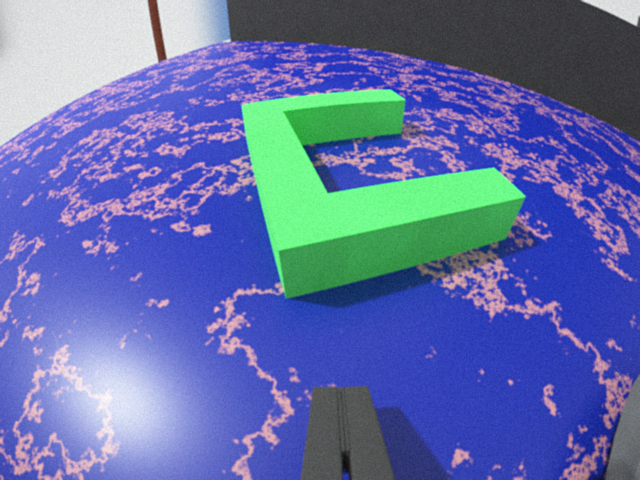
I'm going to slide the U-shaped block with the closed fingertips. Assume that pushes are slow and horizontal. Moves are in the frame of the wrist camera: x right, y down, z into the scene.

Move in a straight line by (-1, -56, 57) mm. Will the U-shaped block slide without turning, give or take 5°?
Yes

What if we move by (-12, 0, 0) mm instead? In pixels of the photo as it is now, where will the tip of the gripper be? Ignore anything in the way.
(304, 398)

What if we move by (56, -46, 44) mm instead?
(453, 253)

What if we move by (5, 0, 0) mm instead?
(353, 398)
